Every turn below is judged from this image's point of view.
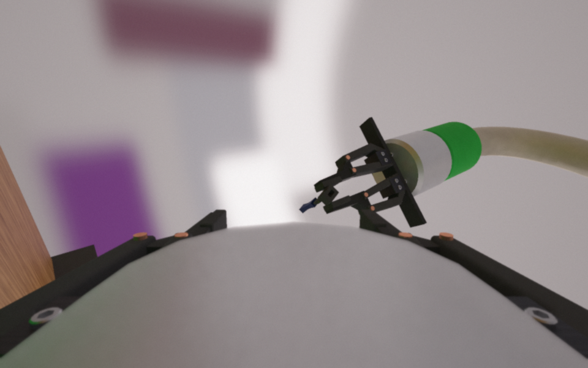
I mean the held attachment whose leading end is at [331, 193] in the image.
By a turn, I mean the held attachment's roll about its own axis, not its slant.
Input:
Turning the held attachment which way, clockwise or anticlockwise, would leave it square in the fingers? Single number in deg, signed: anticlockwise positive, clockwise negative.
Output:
-26.0
